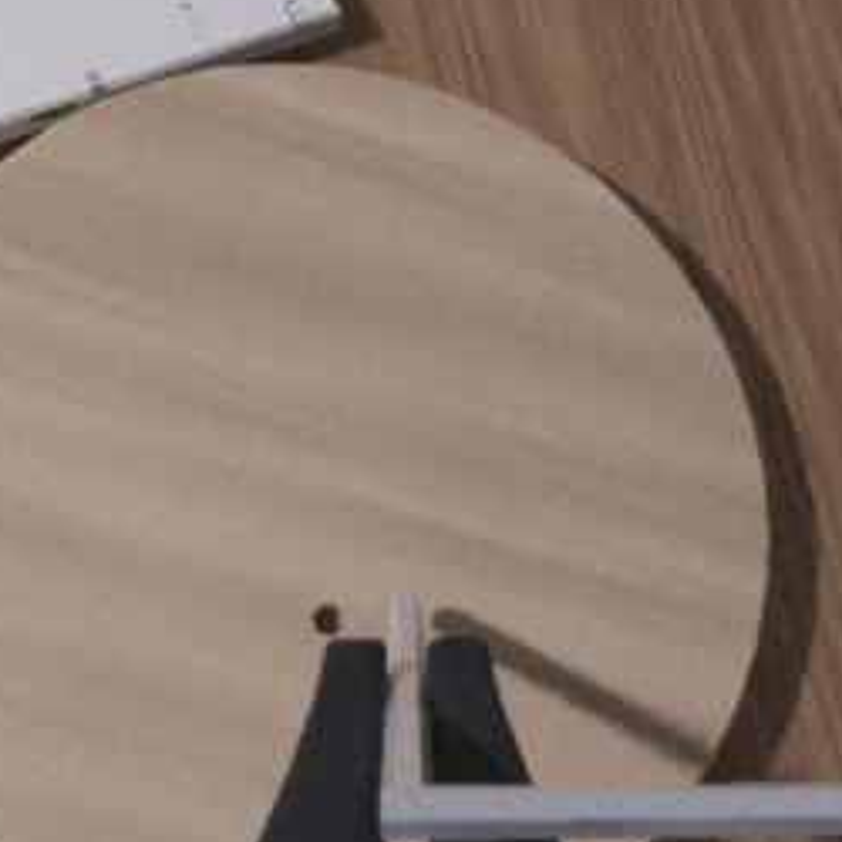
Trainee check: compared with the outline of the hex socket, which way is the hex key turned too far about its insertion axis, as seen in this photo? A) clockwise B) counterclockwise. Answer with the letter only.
B

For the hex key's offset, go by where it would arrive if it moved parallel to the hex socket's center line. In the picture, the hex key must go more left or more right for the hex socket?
More left

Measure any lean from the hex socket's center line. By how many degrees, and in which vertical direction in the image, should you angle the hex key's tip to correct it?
18° down

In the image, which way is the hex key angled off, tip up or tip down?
Tip up

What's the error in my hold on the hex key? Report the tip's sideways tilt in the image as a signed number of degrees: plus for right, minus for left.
10°

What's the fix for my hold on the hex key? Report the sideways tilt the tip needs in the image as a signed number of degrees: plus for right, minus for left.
-10°

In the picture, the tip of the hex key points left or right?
right

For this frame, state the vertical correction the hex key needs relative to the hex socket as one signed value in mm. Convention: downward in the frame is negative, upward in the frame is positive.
-1 mm

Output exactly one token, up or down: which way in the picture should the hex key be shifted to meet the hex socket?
down
